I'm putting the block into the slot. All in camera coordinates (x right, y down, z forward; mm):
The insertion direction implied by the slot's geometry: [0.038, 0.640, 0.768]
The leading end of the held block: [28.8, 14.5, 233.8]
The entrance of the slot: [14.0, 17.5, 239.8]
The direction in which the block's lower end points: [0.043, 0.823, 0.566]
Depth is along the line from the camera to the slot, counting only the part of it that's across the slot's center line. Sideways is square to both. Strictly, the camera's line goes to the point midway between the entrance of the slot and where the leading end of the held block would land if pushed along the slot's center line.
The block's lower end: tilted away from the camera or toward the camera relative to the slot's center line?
Toward
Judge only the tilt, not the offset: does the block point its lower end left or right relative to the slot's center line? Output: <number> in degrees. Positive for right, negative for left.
1.9
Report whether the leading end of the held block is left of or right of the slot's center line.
Right
